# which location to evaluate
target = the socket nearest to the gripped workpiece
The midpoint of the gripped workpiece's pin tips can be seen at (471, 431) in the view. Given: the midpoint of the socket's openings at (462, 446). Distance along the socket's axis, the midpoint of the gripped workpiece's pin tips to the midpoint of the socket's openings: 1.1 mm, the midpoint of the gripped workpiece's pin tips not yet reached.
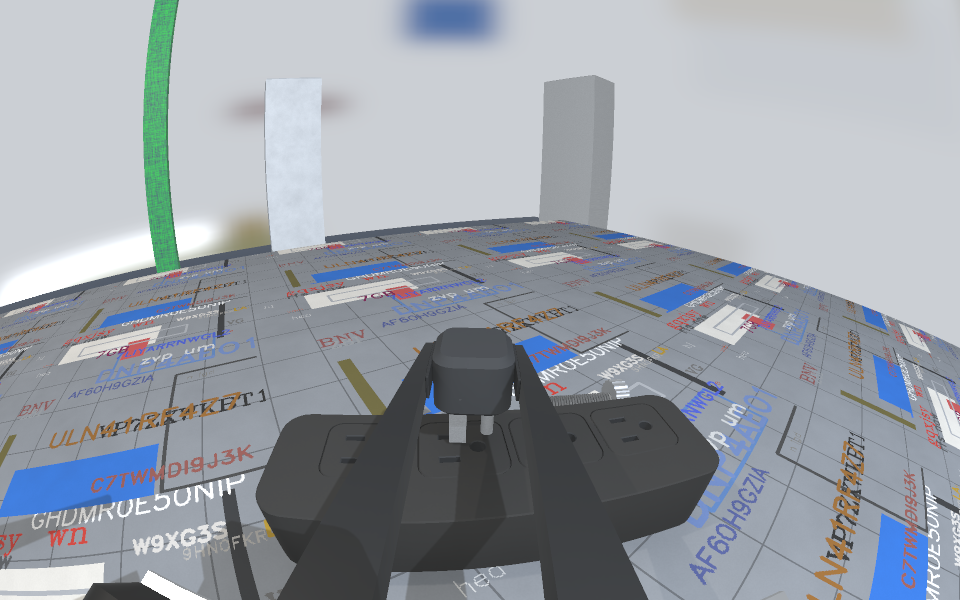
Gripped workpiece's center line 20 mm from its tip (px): (472, 390)
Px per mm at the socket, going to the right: 2.7
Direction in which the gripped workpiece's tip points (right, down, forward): [-0.02, 0.94, 0.35]
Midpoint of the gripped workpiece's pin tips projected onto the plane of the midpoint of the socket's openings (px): (471, 433)

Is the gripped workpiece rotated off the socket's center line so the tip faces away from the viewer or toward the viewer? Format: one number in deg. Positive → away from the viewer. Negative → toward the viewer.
0

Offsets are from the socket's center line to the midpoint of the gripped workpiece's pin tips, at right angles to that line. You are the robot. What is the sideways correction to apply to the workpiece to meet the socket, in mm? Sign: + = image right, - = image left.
-3.3 mm

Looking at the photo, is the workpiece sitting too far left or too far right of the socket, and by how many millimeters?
Too far right, 3.3 mm

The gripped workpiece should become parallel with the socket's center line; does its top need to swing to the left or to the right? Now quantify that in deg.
0°

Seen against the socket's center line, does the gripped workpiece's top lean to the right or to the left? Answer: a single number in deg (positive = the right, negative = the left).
0

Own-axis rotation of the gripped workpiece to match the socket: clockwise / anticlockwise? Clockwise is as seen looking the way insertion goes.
Anticlockwise

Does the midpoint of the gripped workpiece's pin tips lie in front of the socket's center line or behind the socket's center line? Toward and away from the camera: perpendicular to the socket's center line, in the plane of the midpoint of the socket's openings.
Behind

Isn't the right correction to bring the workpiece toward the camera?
Yes
